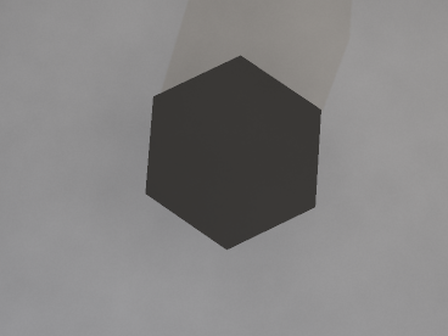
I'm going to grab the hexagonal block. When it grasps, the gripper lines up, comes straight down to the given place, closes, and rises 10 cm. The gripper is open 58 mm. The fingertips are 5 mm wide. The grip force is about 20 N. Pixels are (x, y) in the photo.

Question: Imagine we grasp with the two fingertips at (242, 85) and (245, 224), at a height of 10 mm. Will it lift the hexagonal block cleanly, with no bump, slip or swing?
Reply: No
